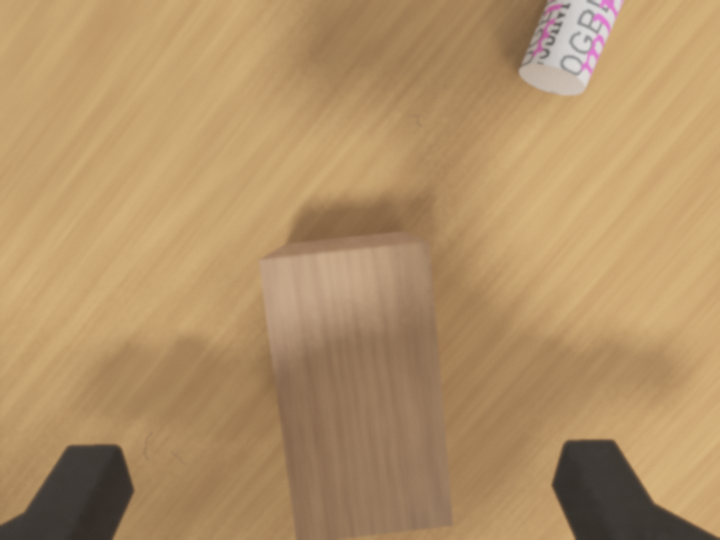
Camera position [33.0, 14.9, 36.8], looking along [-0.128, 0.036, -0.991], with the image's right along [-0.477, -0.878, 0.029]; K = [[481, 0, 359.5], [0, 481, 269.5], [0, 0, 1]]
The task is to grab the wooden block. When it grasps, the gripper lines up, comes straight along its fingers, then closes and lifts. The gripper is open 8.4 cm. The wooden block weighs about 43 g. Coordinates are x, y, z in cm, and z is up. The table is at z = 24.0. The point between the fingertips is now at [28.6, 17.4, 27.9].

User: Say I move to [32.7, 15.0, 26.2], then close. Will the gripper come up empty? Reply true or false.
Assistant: false
